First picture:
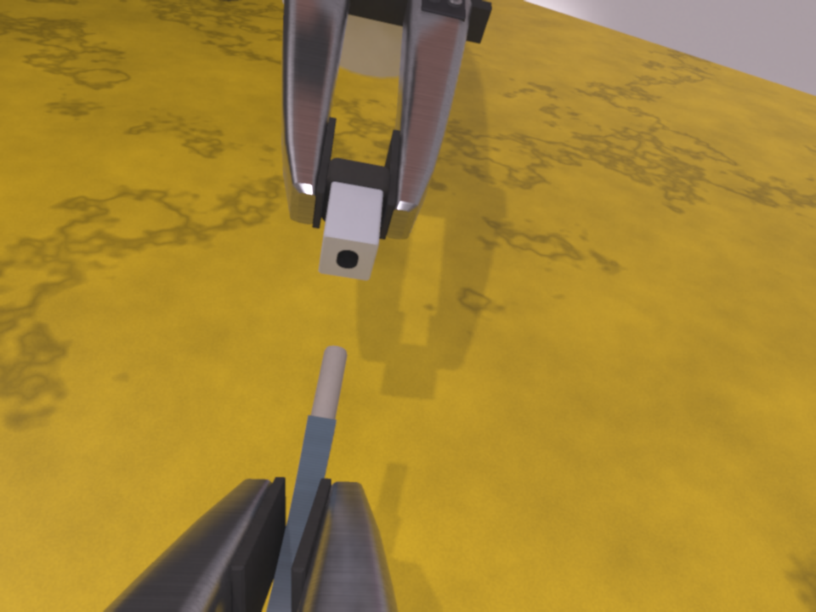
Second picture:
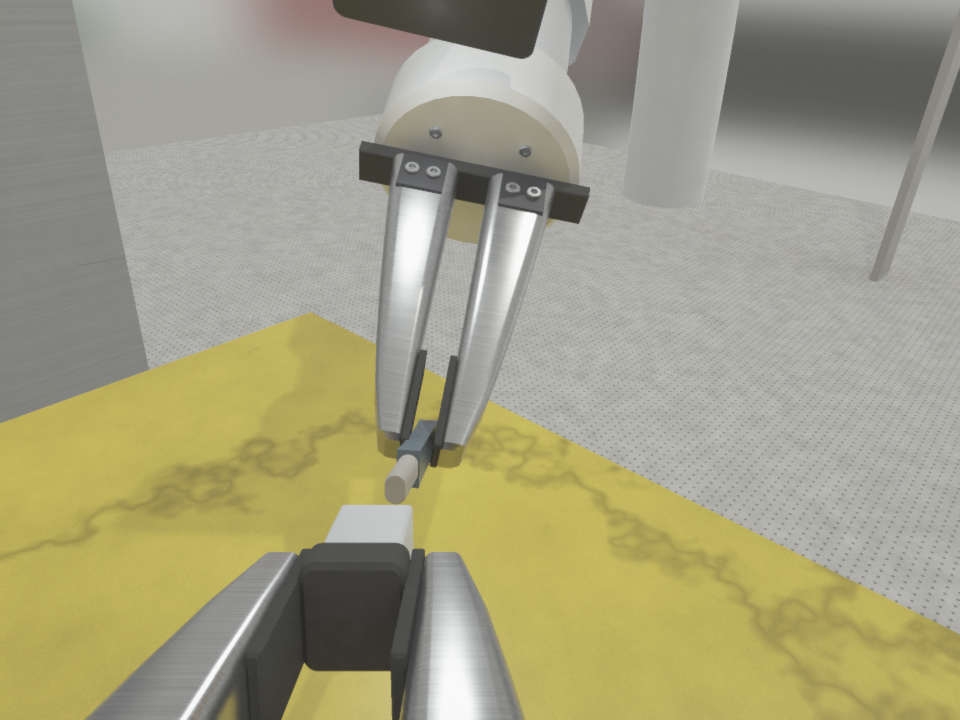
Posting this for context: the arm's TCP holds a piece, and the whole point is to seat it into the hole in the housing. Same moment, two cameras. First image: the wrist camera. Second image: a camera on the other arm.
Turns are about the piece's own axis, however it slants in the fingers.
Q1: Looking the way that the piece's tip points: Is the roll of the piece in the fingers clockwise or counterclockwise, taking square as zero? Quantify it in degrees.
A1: 8° clockwise

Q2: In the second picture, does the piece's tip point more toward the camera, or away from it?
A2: Toward
